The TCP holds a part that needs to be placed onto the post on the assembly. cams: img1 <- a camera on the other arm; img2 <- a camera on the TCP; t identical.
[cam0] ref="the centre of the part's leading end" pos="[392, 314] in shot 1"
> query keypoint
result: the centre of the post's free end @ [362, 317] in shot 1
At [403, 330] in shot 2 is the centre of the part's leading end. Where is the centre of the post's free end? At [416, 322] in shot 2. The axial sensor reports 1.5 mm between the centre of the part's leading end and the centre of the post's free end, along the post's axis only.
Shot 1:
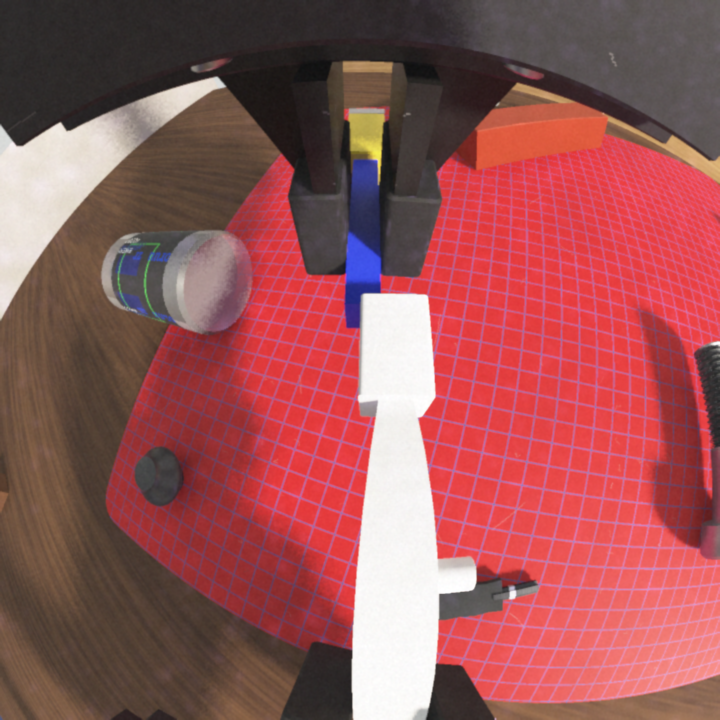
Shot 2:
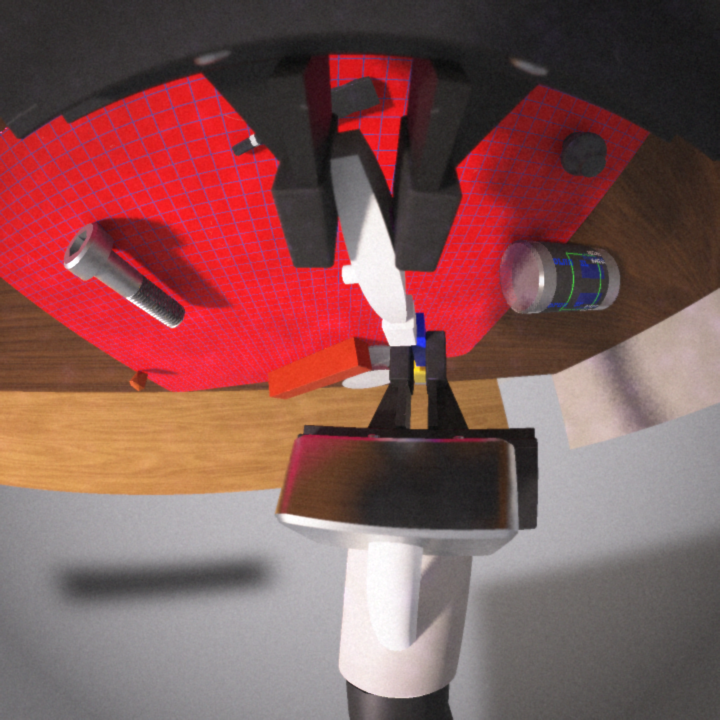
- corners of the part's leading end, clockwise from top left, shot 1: [360, 292], [428, 293], [417, 332], [362, 331]
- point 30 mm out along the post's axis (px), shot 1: [358, 477]
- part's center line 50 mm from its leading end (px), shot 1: [391, 608]
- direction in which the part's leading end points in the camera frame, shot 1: [0.02, -0.92, 0.39]
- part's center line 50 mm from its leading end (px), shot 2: [382, 260]
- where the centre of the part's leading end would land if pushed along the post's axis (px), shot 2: [403, 331]
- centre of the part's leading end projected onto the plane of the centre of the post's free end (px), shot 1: [391, 307]

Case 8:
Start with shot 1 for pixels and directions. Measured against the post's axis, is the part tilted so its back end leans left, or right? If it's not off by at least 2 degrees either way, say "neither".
neither

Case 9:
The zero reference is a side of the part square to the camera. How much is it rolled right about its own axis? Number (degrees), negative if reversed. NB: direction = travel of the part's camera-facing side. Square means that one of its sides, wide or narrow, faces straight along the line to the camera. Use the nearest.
4

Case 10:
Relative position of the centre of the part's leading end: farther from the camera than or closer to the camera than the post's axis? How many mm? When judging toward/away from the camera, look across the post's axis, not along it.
closer, 3.6 mm

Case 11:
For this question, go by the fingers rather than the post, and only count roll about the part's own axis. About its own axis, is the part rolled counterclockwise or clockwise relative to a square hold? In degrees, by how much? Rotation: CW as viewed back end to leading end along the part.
0 degrees

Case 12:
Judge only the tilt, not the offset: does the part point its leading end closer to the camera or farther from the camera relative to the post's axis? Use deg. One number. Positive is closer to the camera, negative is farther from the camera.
0

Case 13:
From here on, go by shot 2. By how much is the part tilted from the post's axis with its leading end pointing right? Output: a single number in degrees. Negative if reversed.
0
